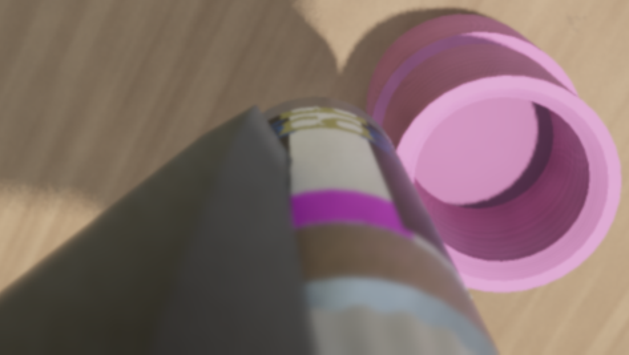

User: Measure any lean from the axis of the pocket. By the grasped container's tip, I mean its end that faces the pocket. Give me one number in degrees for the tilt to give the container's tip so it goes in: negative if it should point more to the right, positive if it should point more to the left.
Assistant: -6°
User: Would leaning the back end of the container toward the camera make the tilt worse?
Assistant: Yes
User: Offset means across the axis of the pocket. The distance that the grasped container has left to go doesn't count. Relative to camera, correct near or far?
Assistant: Far
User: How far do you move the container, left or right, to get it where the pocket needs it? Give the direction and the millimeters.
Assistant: 27.0 mm right
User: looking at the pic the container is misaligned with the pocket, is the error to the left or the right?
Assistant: to the left
